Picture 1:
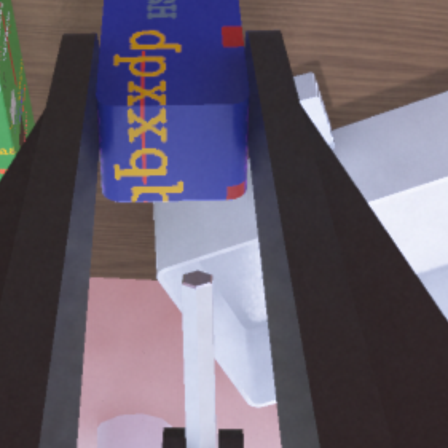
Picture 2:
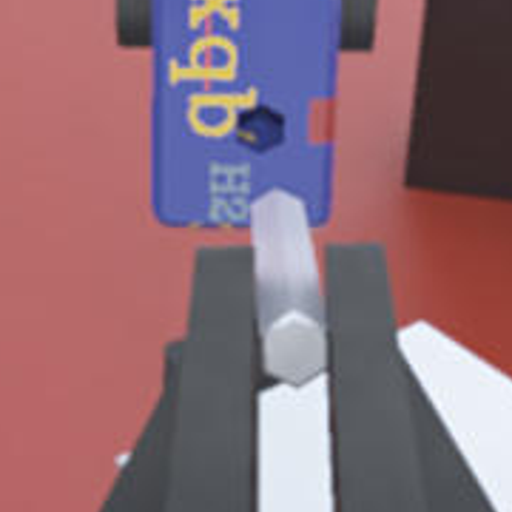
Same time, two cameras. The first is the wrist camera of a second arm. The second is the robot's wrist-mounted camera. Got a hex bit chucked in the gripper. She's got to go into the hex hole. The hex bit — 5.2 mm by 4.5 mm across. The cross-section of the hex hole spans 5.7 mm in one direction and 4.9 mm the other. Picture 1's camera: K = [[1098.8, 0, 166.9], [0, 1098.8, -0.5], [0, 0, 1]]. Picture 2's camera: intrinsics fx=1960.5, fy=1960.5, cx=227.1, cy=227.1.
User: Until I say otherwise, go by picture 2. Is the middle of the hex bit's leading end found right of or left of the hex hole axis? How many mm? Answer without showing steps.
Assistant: 1.5 mm right
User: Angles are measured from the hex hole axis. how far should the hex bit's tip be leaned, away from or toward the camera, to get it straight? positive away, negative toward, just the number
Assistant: -14°
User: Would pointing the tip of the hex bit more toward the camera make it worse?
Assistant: No
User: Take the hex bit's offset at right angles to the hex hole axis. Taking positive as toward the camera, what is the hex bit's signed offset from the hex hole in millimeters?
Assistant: +2.2 mm
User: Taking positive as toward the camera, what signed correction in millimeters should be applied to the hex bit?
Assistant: -2.2 mm
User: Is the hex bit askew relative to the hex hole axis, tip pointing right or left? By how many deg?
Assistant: 1 degree left
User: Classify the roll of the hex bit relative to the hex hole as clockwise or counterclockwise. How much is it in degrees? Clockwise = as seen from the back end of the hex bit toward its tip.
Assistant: 5 degrees counterclockwise
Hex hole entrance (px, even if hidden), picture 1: (185, 130)
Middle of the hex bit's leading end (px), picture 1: (197, 278)
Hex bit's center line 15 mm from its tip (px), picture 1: (199, 364)
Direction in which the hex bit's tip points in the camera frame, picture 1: [-0.03, -0.95, -0.30]
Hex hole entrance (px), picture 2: (260, 128)
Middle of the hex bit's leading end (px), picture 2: (277, 217)
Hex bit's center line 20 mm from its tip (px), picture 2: (283, 265)
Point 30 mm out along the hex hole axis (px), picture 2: (259, 259)
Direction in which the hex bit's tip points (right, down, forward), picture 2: [0.00, -0.19, 0.98]
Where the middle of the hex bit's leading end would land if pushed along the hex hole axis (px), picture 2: (275, 108)
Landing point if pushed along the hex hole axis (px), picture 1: (196, 140)
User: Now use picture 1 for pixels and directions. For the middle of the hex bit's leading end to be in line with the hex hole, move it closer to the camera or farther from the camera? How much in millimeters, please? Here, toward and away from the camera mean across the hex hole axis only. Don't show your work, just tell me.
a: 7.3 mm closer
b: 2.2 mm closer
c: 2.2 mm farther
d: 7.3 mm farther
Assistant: c
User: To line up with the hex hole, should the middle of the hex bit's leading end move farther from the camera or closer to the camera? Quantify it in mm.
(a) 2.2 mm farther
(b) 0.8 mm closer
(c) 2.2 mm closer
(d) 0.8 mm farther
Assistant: a
